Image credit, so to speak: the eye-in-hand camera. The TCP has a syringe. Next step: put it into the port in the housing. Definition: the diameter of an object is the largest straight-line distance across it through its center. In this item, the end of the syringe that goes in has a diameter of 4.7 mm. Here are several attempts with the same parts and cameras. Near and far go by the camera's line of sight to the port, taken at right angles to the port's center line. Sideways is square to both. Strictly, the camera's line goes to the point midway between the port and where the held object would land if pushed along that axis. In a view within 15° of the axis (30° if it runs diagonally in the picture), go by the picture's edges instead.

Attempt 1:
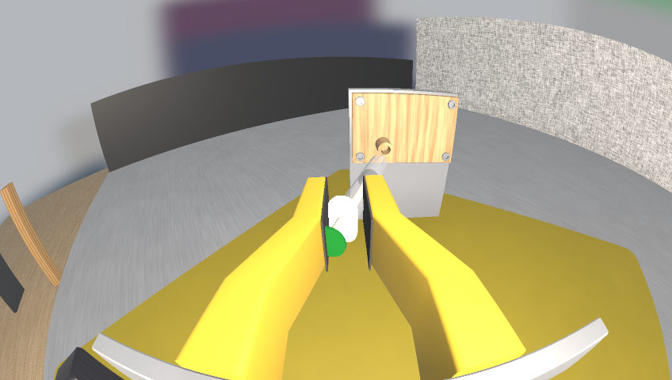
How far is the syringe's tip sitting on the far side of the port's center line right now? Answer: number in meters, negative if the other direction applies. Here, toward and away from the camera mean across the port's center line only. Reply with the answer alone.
0.0017
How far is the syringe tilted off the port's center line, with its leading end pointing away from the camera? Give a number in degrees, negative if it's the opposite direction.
10
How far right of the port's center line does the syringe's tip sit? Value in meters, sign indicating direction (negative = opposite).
-0.0044
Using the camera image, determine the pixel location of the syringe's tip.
(382, 157)
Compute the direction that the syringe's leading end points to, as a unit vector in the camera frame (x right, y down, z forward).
[0.36, -0.44, 0.82]
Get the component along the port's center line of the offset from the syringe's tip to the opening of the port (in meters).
0.0052 m

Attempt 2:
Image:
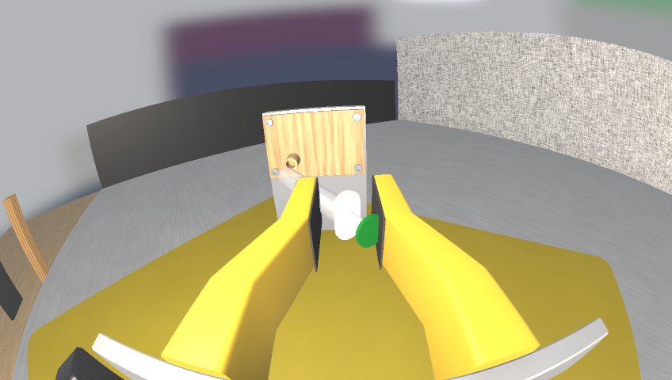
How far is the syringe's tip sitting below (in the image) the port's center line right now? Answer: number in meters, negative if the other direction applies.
-0.0028
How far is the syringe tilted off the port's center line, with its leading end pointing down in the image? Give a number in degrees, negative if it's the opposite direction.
3
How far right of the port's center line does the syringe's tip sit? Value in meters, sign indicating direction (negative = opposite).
-0.0016
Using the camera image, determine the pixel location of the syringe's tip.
(280, 171)
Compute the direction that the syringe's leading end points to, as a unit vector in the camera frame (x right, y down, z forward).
[-0.54, -0.29, 0.79]
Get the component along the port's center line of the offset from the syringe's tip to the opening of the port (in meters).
0.0247 m

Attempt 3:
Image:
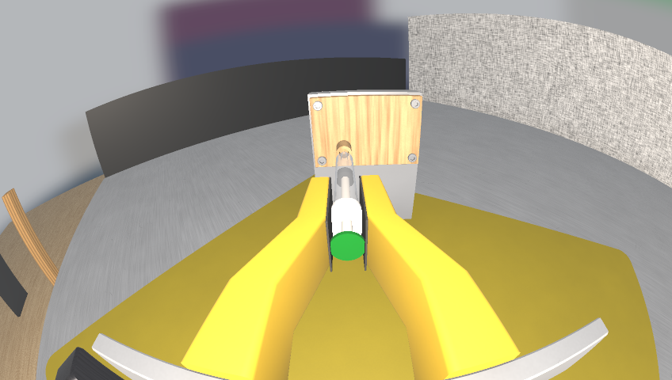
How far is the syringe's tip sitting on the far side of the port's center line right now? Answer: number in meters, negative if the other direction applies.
0.0000
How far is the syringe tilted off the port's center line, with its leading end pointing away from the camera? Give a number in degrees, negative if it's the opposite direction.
0
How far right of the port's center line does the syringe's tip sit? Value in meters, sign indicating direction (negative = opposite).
0.0000
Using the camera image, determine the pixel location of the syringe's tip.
(344, 153)
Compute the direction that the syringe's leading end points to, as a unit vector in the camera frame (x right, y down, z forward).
[0.02, -0.49, 0.87]
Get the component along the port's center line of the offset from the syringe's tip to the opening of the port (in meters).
0.0005 m

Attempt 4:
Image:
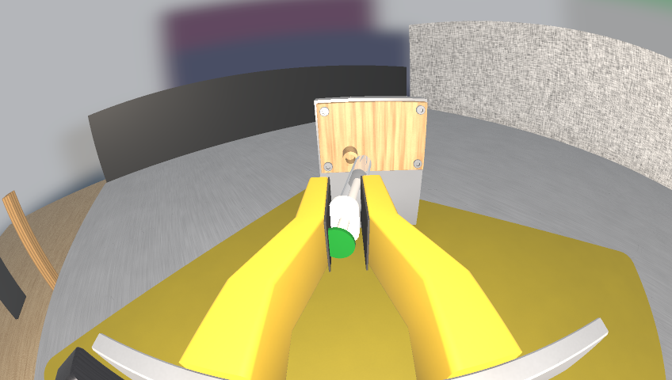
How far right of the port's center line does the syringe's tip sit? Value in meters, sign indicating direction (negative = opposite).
0.0098
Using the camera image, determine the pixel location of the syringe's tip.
(364, 157)
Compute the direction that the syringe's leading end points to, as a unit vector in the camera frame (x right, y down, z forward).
[0.21, -0.45, 0.87]
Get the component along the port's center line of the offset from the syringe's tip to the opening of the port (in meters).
0.0011 m

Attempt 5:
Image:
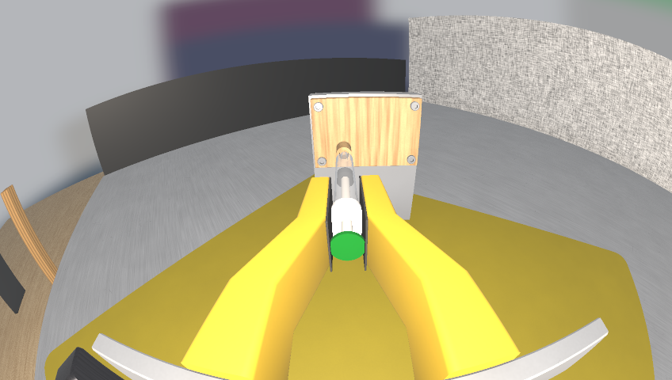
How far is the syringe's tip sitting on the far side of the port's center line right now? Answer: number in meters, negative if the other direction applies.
-0.0013
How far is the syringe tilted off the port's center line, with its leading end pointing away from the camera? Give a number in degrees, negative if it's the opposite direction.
0
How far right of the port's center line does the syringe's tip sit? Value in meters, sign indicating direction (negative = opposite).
0.0001
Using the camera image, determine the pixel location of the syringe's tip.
(344, 153)
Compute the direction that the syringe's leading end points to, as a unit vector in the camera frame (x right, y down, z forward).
[0.02, -0.49, 0.87]
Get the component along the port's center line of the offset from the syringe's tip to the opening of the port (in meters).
0.0020 m

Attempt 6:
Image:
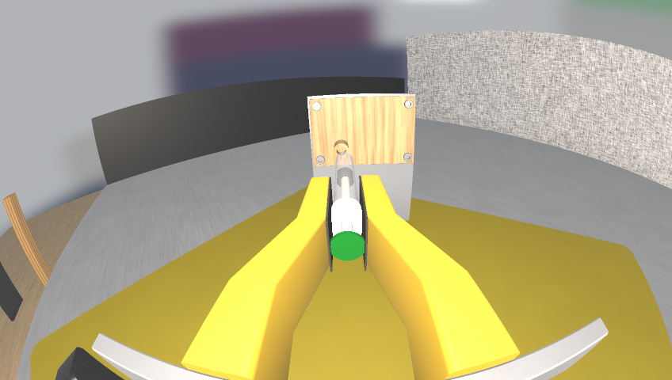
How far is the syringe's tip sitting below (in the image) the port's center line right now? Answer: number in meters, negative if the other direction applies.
0.0000
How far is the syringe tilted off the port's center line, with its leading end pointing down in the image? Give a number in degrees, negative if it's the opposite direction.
-5
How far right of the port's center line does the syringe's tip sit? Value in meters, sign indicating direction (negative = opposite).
0.0019
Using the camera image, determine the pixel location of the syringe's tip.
(344, 153)
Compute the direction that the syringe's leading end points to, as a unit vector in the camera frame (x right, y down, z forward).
[0.02, -0.49, 0.87]
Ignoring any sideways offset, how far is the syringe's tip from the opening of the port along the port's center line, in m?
Unclear when looking along the axis: roughly 0.0050 to 0.0240 m. A look from the side would settle it.

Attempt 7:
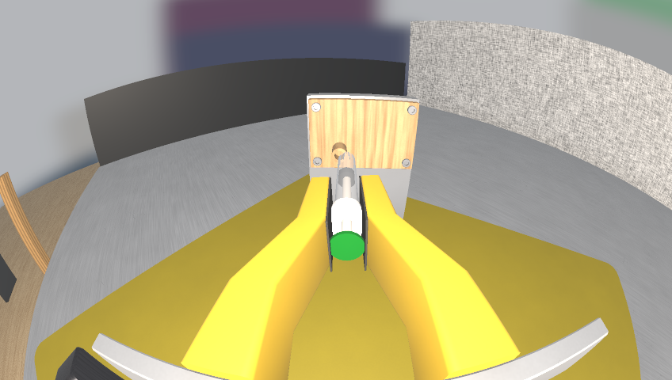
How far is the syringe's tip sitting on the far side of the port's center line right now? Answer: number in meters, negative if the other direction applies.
-0.0021
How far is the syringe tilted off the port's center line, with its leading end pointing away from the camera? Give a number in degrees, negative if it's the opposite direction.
0
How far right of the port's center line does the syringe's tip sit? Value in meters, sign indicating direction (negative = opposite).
0.0049
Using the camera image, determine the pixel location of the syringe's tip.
(346, 154)
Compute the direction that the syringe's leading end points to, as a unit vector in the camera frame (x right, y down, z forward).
[0.04, -0.48, 0.87]
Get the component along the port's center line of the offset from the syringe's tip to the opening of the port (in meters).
0.0029 m

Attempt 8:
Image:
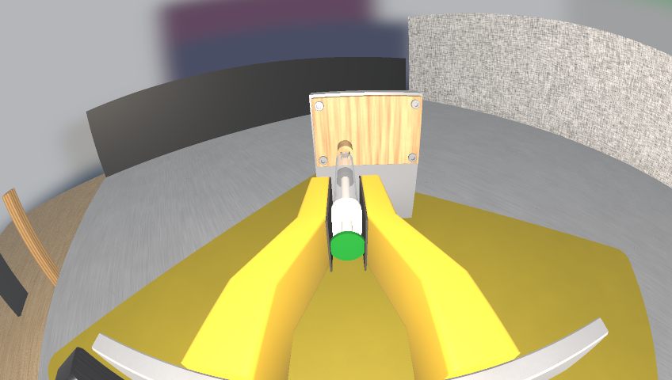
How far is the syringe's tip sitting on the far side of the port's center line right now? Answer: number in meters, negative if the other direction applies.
-0.0007
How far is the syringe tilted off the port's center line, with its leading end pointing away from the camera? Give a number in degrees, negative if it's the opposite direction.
0
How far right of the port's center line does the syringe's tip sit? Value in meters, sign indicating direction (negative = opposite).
-0.0008
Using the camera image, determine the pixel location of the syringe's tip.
(344, 153)
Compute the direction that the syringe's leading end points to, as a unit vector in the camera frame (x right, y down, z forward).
[0.02, -0.49, 0.87]
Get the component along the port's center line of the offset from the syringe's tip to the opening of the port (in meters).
0.0026 m
